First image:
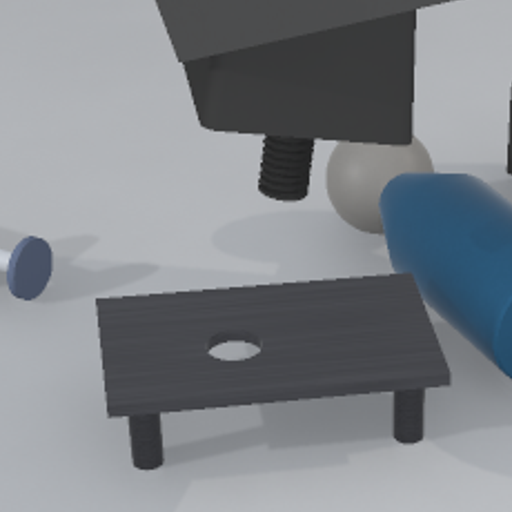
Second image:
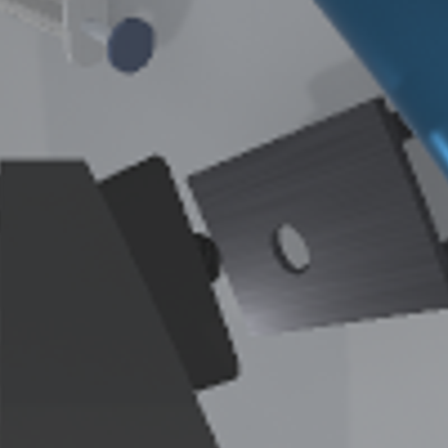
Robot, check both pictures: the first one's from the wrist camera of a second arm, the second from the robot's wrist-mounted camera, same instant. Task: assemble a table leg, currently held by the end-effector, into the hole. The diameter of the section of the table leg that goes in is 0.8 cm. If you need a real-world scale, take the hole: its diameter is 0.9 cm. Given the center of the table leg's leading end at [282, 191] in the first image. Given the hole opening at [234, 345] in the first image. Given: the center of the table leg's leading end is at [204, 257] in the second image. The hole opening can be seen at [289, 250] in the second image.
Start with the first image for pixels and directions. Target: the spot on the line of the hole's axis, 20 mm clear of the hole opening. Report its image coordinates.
[228, 232]
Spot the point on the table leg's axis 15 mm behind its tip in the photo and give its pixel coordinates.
[294, 98]
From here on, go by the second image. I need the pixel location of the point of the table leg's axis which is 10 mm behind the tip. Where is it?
[156, 277]
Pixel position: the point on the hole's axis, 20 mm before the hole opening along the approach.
[201, 296]
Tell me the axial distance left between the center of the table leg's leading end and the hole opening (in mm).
22.8 mm
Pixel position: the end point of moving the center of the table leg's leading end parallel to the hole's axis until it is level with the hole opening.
[308, 205]
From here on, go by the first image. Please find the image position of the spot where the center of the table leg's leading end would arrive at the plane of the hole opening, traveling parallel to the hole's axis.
[286, 319]
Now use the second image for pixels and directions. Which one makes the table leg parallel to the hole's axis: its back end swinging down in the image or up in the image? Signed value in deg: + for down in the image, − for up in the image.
3
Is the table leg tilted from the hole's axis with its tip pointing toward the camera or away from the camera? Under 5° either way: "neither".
away
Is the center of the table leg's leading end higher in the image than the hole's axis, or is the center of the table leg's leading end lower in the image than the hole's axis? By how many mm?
higher, 5.1 mm
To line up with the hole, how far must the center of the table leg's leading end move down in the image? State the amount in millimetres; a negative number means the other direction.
5.1
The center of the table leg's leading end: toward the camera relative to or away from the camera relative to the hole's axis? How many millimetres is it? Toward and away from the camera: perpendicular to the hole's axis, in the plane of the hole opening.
toward, 9.9 mm
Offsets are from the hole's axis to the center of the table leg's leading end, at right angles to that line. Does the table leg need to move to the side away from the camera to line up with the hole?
Yes
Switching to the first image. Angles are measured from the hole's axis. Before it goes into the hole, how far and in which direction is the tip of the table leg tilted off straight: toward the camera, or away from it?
5° toward the camera
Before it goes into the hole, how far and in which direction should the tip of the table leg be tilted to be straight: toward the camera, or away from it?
5° away from the camera
